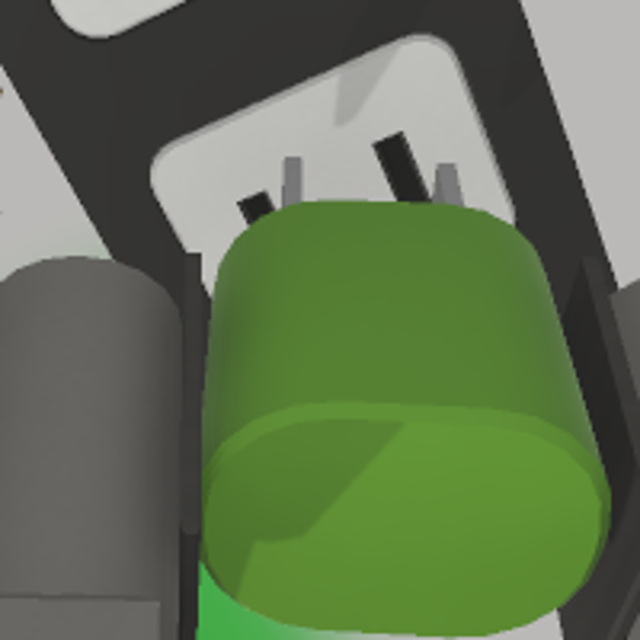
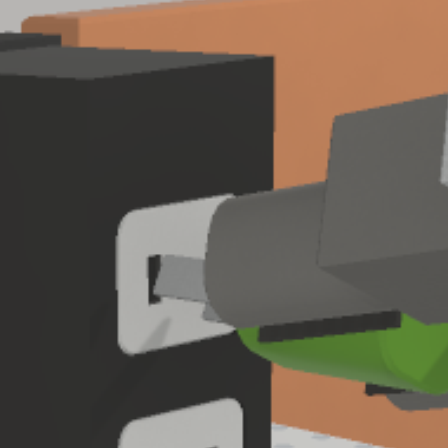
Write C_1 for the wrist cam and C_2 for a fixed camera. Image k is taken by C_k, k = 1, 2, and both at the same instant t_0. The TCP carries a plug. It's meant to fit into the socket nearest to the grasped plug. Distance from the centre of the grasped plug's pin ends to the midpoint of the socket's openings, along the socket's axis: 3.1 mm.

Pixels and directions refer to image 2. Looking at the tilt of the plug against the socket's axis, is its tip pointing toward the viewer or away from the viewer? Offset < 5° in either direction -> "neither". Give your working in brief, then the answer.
Tip at (184, 287)
30 mm back along its center line: (349, 311)
If it were straight, that would be at (341, 312)
The difference has a component of 8.2 px away from the viewer
At about 4.55 px/mm, that's 8.2 / 4.55 = 1.8 mm
Its tail end leans asin(1.8 / 30) = 3° that way, so its tip points toward the viewer
Answer: neither
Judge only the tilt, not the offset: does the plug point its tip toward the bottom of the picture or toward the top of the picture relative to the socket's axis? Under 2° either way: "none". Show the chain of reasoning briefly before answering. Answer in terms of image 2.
Tip at (184, 287)
30 mm back along its center line: (349, 311)
If it were straight, that would be at (341, 312)
The difference has a component of 2.2 px toward the top of the picture
At about 7.0 px/mm, that's 2.2 / 7.0 = 0.3 mm
Its tail end leans asin(0.3 / 30) = 1° that way, so its tip points toward the bottom of the picture
Answer: none
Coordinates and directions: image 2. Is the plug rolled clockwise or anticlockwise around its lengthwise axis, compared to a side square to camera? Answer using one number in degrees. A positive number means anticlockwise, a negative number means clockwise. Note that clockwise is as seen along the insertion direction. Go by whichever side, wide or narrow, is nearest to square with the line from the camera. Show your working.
Across its tip, its midline runs from (178, 306) to (190, 268)
Square to the camera, that would run from (181, 307) to (187, 267)
So it's rolled about 13° clockwise
Answer: -13
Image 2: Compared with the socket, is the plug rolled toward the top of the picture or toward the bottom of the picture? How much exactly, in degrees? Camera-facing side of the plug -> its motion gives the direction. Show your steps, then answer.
Across its tip, its midline runs from (178, 306) to (190, 268)
Matched to the socket, that would run from (184, 307) to (184, 267)
So it's rolled about 26° toward the top of the picture
Answer: 26° up
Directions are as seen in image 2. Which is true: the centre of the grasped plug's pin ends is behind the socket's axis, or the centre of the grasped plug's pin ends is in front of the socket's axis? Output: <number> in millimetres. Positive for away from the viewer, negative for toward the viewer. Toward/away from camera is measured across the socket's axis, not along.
-2.7
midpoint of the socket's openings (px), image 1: (334, 203)
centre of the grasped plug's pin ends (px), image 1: (365, 192)
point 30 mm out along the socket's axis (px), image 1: (370, 393)
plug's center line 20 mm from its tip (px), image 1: (377, 317)
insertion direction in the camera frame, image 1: [0.02, -0.57, 0.82]
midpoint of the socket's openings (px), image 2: (183, 274)
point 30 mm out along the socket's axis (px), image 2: (338, 297)
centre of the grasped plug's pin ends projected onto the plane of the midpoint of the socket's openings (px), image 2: (169, 285)
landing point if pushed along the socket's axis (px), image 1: (362, 176)
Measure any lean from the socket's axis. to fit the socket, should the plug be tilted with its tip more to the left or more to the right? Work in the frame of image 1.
left
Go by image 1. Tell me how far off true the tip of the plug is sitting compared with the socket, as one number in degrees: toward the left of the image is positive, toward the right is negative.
-3°
